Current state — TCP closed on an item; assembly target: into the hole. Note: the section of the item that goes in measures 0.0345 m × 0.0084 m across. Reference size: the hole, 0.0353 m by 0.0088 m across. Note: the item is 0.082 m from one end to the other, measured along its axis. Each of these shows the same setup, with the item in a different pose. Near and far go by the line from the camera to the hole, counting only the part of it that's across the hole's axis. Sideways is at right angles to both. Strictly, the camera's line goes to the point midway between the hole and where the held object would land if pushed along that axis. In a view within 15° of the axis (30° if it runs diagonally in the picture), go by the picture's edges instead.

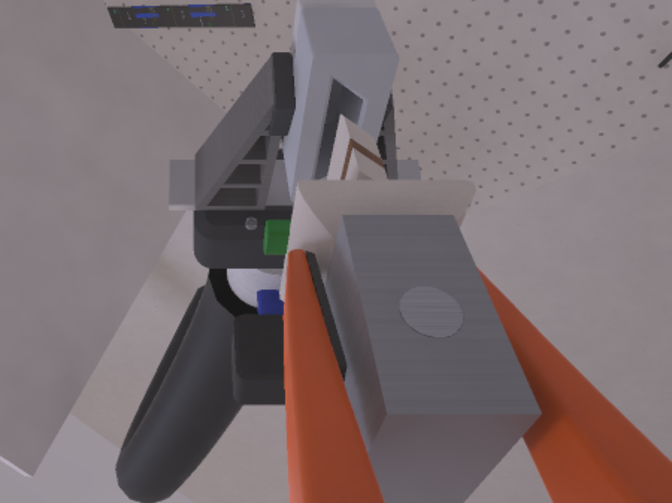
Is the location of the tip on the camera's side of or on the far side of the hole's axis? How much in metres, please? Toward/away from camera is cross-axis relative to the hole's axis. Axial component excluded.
0.0000 m

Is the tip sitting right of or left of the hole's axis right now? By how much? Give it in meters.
0.0000 m
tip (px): [344, 154]
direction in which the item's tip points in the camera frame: [0.00, -0.72, 0.69]
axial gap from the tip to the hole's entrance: 0.0075 m

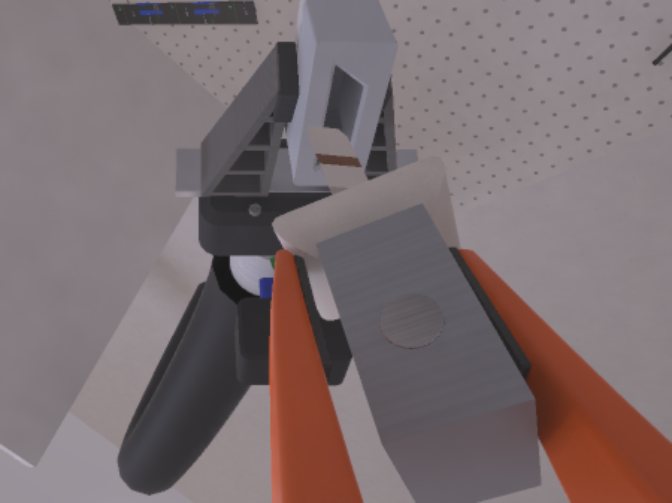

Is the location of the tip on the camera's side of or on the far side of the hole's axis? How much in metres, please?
camera's side, 0.0034 m

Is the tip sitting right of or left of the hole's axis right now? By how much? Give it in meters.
left, 0.0039 m
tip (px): [334, 156]
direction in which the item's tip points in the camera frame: [-0.12, -0.71, 0.69]
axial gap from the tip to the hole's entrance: 0.0173 m

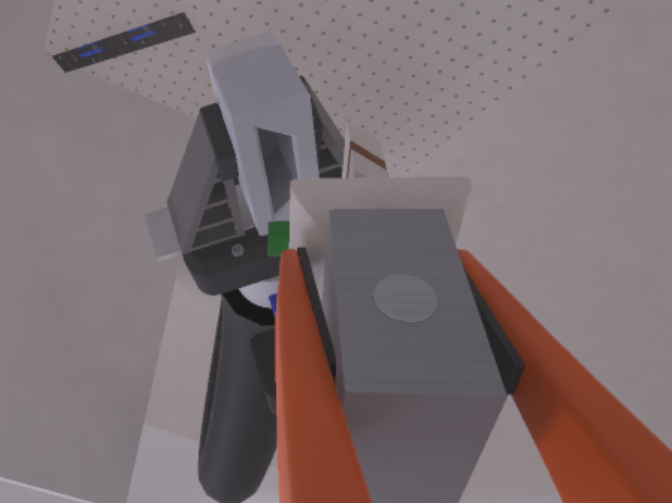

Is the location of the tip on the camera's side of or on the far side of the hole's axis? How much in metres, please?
camera's side, 0.0022 m

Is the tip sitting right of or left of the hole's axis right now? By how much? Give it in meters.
right, 0.0187 m
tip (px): [356, 161]
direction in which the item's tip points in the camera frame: [0.09, -0.68, 0.73]
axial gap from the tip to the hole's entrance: 0.0115 m

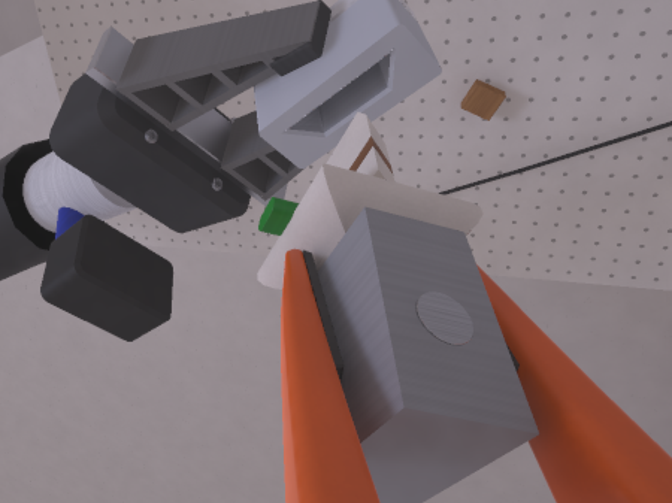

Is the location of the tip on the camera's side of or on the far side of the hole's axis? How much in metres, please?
camera's side, 0.0017 m

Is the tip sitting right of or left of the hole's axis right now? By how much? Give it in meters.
left, 0.0038 m
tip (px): [345, 153]
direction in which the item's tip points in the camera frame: [0.05, -0.73, 0.68]
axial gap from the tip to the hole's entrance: 0.0220 m

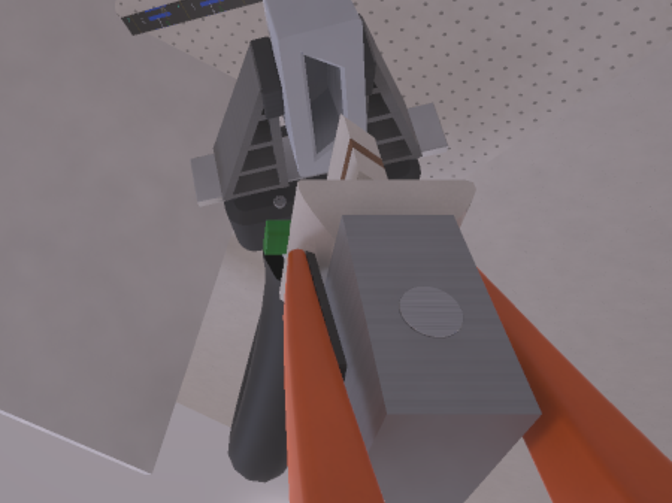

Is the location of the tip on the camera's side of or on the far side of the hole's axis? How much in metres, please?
far side, 0.0027 m
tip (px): [344, 154]
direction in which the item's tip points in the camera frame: [0.00, -0.72, 0.69]
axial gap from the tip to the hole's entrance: 0.0171 m

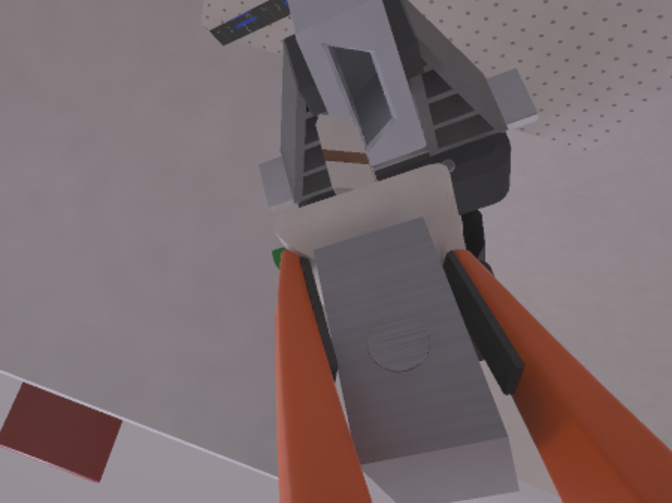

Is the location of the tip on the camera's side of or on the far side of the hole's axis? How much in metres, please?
far side, 0.0038 m

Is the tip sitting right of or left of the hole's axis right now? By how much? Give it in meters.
left, 0.0081 m
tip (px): [345, 142]
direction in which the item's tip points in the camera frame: [-0.07, -0.80, 0.60]
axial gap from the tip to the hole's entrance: 0.0113 m

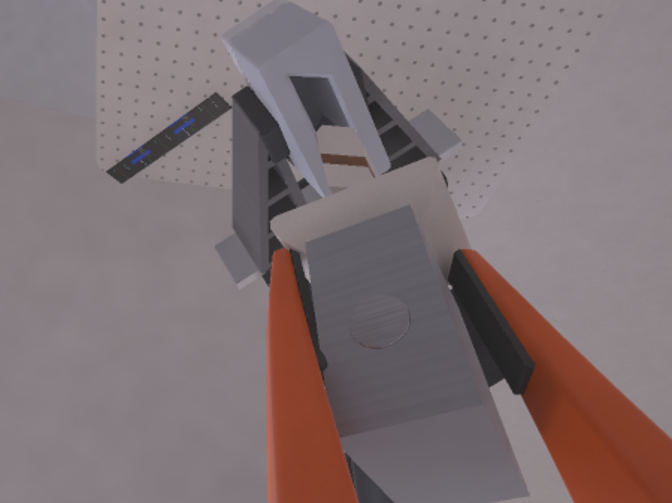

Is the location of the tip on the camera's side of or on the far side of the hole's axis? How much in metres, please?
far side, 0.0061 m

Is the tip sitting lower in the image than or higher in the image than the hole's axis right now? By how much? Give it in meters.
lower, 0.0027 m
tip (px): [352, 154]
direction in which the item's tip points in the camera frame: [0.00, -0.72, 0.69]
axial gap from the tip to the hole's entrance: 0.0089 m

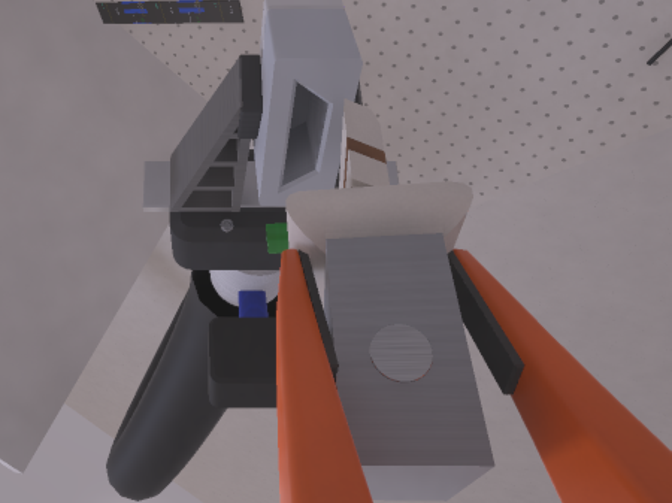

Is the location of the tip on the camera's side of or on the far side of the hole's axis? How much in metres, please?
camera's side, 0.0032 m

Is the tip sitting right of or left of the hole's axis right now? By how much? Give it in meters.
right, 0.0125 m
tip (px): [355, 132]
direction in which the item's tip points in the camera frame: [0.03, -0.86, 0.51]
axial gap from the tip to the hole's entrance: 0.0056 m
